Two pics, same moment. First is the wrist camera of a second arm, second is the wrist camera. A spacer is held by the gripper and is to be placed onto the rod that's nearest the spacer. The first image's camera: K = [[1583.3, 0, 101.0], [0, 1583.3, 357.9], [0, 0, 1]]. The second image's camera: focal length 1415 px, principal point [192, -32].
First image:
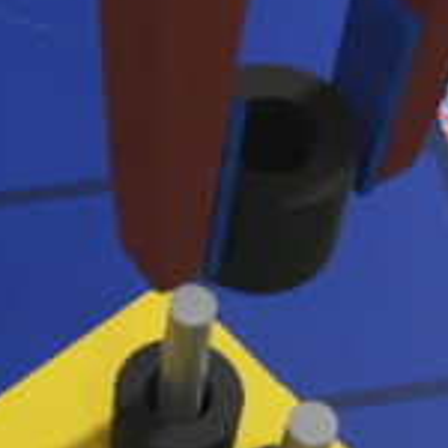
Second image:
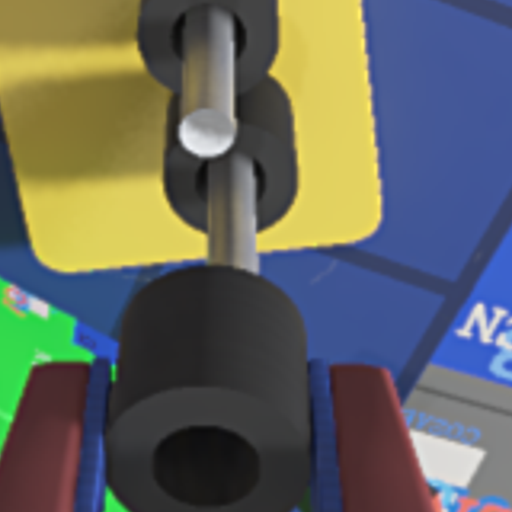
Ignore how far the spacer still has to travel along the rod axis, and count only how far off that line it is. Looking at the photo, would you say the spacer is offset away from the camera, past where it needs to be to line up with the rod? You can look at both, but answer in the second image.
Yes

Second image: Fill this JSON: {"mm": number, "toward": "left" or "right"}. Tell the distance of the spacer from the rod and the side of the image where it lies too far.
{"mm": 1, "toward": "right"}

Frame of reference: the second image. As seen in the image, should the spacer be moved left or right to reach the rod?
Left

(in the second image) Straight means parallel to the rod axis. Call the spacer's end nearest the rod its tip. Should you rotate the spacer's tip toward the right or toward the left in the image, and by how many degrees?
Toward the left, 2°

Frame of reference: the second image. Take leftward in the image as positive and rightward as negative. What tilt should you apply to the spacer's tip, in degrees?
2°

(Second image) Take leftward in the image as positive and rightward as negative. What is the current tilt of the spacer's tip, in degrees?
-2°
